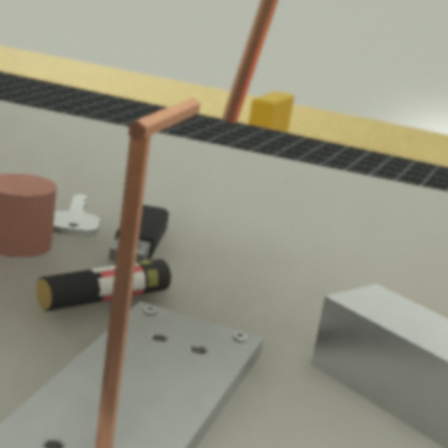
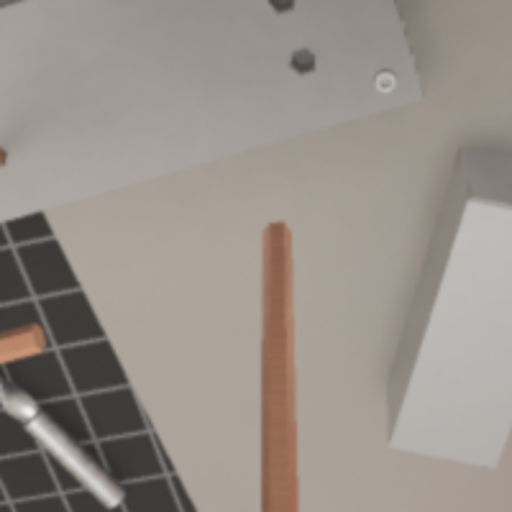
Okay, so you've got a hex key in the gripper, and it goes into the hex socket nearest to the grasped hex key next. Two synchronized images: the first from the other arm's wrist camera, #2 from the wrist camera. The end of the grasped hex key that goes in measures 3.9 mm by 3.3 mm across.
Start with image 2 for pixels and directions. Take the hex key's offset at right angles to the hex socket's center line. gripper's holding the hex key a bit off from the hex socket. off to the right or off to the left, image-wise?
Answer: to the left

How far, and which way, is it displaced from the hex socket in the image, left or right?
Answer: 1.2 mm left

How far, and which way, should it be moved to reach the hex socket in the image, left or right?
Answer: 1.2 mm right

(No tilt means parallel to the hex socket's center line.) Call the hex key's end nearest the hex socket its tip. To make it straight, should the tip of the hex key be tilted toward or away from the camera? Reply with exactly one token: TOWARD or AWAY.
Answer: AWAY

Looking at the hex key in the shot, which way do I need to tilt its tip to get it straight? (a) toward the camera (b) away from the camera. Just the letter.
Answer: b

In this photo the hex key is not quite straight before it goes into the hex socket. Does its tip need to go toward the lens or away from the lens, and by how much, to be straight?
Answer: Away from the lens, 9°

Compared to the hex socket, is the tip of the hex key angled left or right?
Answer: Left.

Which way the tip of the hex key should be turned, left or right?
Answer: It should be turned to the right.

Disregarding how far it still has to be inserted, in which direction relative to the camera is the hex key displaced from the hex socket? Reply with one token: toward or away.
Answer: toward

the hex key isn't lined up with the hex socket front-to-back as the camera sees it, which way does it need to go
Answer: back, away from the camera
